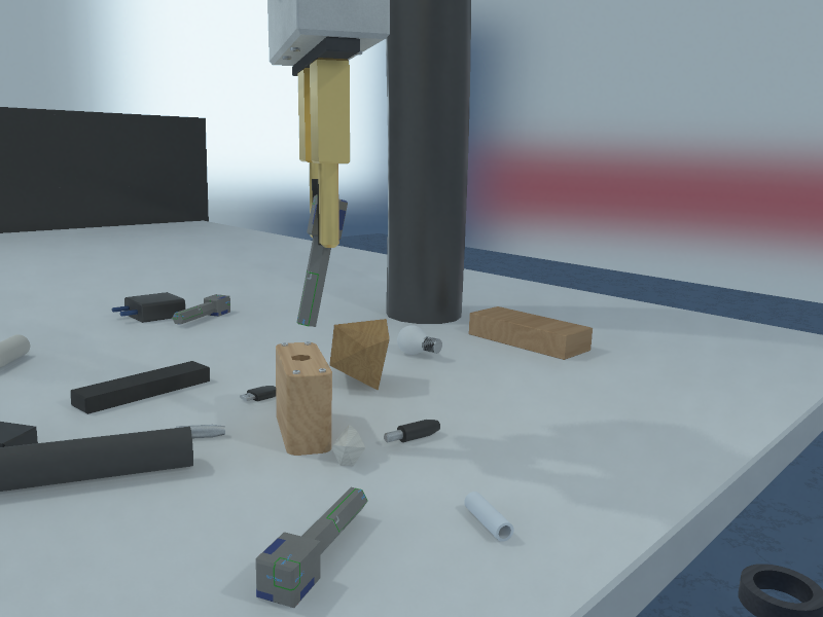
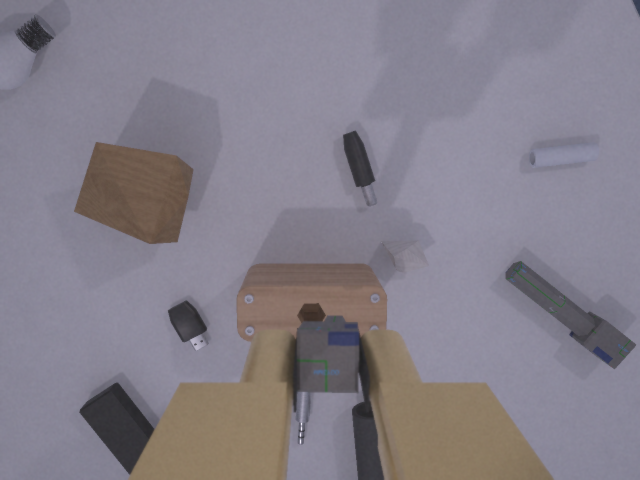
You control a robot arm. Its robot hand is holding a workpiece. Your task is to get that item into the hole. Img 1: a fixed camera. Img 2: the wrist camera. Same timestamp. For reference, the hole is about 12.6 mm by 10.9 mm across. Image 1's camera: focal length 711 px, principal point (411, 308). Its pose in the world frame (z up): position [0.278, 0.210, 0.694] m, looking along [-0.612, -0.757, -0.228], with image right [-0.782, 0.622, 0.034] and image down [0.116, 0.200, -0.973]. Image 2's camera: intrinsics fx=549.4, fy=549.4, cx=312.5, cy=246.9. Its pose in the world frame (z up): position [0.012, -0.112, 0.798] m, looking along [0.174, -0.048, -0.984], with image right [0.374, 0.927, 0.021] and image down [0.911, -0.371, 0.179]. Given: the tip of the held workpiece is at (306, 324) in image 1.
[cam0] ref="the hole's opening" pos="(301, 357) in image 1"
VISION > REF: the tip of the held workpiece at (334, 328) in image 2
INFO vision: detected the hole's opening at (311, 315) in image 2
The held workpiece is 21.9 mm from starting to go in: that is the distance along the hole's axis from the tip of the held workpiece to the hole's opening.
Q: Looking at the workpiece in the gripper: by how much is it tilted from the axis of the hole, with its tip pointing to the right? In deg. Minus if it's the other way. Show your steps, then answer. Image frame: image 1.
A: Tip at (306, 324)
30 mm back along its center line: (316, 272)
If it were straight, that would be at (306, 271)
The difference has a component of 10.3 px to the right
At about 1.83 px/mm, that's 10.3 / 1.83 = 5.6 mm
Its tail end leans asin(5.6 / 30) = 11° that way, so its tip points to the left
Answer: -11
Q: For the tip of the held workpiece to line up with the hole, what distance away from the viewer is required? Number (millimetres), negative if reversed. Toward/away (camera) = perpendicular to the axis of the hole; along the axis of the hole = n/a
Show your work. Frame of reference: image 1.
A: Image 1: tip at (306, 324), hole at (301, 357)
Image 2: tip at (334, 328), hole at (311, 315)
Let g be the gap along the axis, d the offset away from image 1's camera, and s the offset to the right in image 1
s ≈ 2.8 mm
In image 1 it looks 18.4 mm out along the axis: 0.95 g + 0.3 d = 18.4
In image 2 it looks 8.8 mm across the axis (right is positive): -0.98 d + 0.2 s = 8.8
Solving: g = 22.0 mm, d = -8.4 mm
Answer: 8.4
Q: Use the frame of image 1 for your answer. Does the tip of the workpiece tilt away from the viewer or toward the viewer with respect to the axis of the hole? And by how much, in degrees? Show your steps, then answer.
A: If it were straight, the workpiece would be seen about 75° from end-on
It's seen about 82° from end-on
Its tail end leans 82 - 75 = 7° away from the viewer, so its tip points toward the viewer
Answer: 7 degrees toward
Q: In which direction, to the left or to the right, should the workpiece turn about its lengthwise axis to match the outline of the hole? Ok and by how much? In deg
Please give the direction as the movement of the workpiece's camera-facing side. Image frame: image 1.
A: 0 degrees
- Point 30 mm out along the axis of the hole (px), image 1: (301, 307)
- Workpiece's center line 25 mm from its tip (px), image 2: (332, 337)
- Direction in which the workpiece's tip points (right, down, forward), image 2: [0.07, 0.02, 1.00]
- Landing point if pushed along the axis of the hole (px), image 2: (331, 311)
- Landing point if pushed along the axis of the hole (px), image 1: (306, 362)
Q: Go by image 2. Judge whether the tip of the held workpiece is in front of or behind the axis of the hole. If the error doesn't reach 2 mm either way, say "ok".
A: ok
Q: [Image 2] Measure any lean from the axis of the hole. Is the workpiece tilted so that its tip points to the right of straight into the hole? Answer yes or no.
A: yes
